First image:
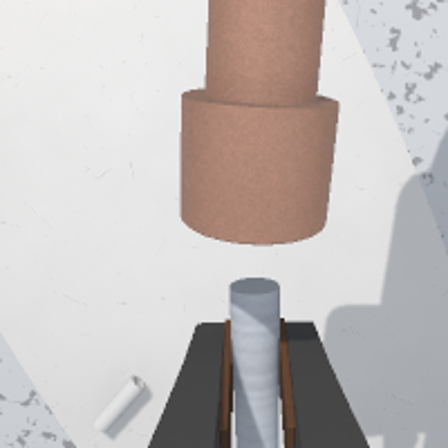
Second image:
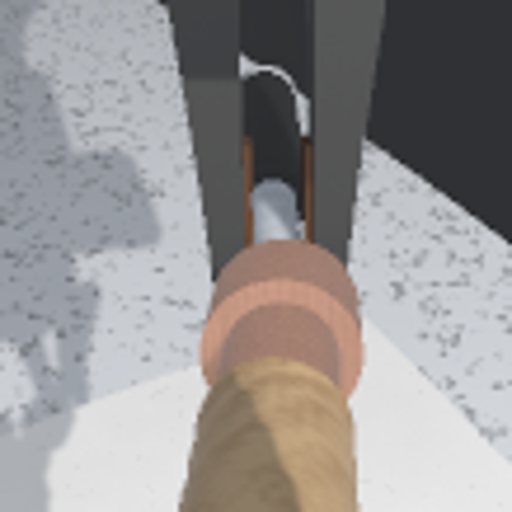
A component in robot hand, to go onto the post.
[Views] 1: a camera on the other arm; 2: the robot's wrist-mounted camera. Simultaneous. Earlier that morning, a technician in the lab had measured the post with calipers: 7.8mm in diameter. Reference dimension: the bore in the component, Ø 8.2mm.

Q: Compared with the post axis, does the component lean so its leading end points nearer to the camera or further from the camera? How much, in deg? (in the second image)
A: Further, 9 degrees
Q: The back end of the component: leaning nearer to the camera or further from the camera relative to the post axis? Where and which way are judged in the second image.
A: Nearer
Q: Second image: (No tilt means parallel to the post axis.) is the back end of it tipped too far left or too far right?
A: left
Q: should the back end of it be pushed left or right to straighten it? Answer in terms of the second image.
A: right
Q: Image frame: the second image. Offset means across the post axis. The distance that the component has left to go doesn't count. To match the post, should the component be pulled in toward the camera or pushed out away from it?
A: Pushed out
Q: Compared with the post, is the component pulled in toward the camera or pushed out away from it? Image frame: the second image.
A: Pulled in
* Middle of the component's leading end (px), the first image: (253, 216)
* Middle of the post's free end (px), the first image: (254, 285)
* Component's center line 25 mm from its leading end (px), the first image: (265, 28)
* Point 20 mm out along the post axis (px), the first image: (251, 155)
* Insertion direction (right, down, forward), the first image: [0.01, 0.90, 0.43]
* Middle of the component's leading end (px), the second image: (285, 307)
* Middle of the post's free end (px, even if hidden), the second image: (282, 306)
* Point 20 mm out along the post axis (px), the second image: (288, 381)
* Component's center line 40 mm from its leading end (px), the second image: (274, 450)
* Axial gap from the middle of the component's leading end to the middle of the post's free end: 12 mm
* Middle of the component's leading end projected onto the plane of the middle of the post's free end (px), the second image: (281, 265)
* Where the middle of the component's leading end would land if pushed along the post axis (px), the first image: (254, 301)
